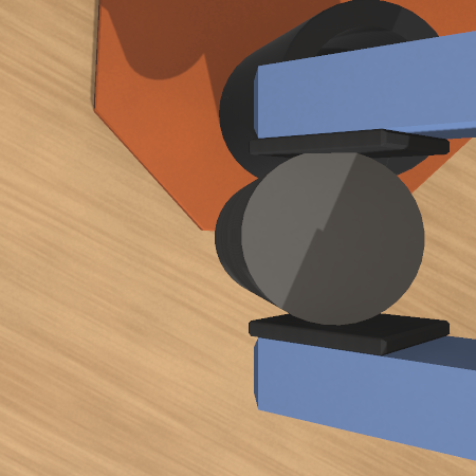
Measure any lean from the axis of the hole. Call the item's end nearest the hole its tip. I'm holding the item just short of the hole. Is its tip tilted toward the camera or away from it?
Away from the camera.

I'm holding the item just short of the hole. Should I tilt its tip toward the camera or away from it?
Toward the camera.

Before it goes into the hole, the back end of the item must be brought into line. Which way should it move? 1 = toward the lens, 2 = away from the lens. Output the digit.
2

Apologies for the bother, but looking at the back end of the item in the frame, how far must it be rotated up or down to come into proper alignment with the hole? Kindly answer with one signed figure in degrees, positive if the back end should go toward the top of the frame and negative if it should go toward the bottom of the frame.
-4°

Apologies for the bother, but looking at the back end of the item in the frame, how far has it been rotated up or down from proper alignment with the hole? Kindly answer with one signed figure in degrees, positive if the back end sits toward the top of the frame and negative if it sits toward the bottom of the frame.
+4°

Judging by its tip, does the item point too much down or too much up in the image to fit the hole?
down

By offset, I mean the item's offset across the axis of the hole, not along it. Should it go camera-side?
No.

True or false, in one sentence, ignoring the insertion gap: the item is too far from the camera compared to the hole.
False, it is not too far from the camera.

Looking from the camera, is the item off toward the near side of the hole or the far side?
Near side

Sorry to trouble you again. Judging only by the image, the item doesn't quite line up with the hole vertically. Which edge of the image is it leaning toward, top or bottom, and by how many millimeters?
Bottom, 26.5 mm

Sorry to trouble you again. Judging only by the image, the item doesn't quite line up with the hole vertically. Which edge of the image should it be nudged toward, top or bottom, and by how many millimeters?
Top, 26.5 mm

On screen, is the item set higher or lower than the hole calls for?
lower
